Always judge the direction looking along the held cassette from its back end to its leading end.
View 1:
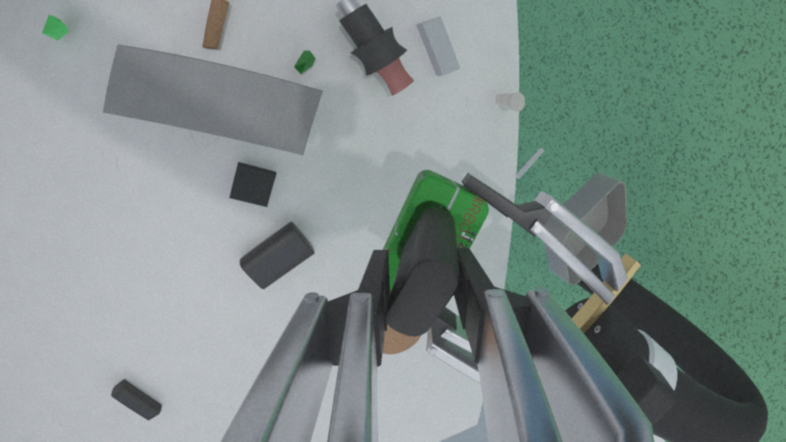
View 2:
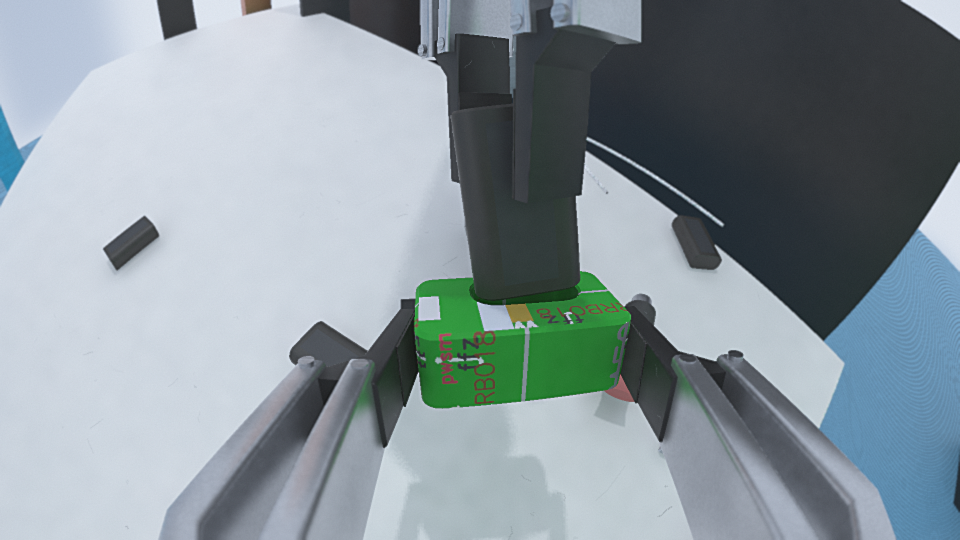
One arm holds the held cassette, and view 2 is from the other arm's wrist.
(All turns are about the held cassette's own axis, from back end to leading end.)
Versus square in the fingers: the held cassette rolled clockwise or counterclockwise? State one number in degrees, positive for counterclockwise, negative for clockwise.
-27.1
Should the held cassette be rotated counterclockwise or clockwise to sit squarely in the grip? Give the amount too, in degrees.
27.1° counterclockwise
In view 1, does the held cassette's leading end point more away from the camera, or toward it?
away
